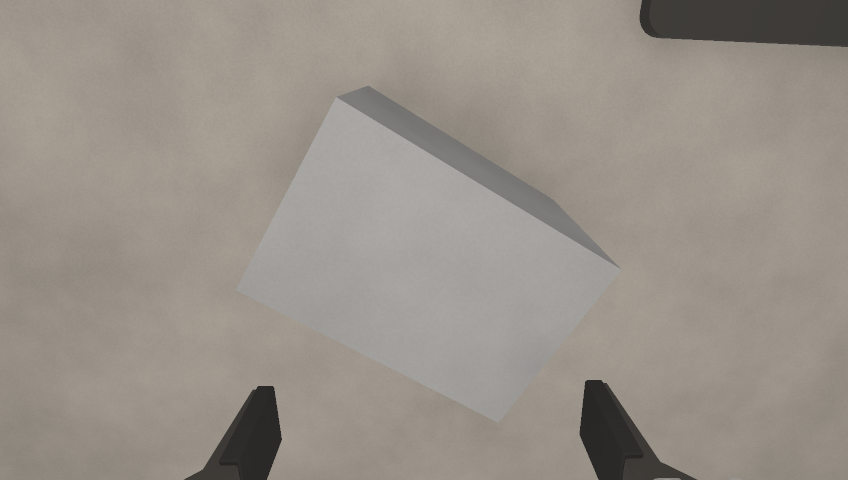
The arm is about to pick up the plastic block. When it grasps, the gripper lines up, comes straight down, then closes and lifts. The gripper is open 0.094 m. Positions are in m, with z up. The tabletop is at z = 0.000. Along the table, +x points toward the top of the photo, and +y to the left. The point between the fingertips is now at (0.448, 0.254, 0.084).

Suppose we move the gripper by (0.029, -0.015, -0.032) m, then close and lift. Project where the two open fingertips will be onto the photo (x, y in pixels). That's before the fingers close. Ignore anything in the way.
(339, 284) and (606, 279)

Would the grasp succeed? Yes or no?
No
